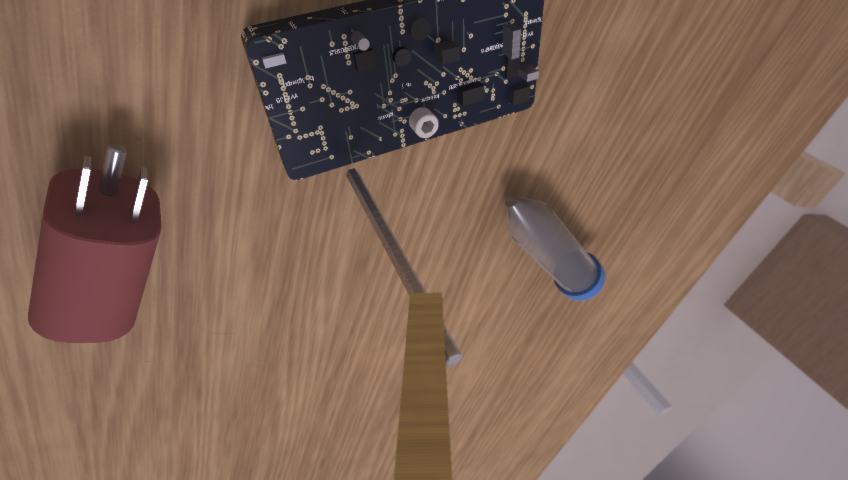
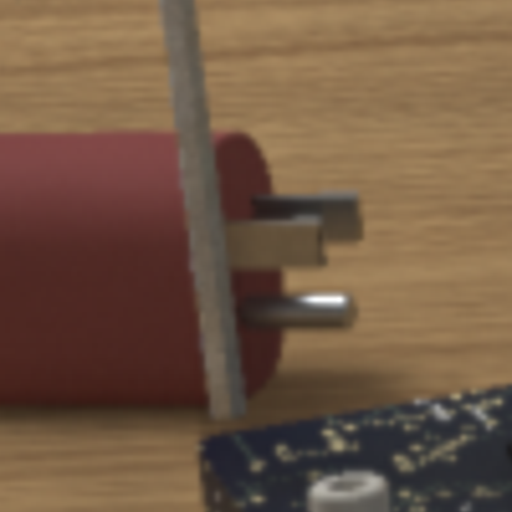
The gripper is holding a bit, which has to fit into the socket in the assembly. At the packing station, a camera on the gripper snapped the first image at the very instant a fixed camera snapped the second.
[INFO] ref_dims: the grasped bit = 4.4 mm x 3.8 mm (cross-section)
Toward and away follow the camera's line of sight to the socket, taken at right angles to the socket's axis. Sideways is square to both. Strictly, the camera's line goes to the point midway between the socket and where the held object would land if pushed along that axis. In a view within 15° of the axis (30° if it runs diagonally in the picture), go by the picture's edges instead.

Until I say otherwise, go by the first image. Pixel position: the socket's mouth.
[427, 127]
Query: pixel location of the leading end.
[351, 173]
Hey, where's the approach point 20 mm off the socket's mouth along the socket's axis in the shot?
[454, 155]
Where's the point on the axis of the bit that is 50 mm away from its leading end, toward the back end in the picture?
[405, 270]
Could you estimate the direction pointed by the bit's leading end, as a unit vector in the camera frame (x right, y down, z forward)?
[-0.39, -0.62, 0.68]
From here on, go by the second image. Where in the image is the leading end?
[229, 416]
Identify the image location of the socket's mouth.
[347, 484]
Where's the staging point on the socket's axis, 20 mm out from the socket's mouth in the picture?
[328, 314]
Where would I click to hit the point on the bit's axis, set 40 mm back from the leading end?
[187, 85]
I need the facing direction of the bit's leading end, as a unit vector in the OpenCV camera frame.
[0.09, 0.97, 0.22]
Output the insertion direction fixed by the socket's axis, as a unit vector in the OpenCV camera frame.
[0.08, 0.97, 0.24]
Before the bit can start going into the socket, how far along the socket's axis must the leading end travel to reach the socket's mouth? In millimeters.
1.6 mm
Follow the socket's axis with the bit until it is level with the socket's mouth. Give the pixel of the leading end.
[230, 428]
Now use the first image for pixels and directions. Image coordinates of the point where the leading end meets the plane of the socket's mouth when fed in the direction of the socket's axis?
[350, 170]
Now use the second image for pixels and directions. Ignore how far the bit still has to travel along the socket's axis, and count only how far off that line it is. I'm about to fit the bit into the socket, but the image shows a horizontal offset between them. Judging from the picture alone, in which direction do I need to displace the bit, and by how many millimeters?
Right, 12.5 mm.
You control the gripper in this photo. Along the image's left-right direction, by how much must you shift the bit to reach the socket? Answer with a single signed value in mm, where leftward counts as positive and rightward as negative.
-12.5 mm
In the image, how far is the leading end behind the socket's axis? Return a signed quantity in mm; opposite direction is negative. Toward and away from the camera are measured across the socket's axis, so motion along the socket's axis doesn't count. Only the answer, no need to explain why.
28.0
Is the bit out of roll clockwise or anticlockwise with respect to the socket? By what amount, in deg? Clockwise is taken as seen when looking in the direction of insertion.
clockwise, 1 degree
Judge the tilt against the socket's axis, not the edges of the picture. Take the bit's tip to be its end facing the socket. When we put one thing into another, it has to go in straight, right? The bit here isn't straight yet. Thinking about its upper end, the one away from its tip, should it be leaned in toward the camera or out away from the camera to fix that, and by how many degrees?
In toward the camera, 2 degrees.
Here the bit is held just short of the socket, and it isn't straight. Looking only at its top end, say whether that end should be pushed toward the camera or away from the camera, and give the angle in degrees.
Toward the camera, 2°
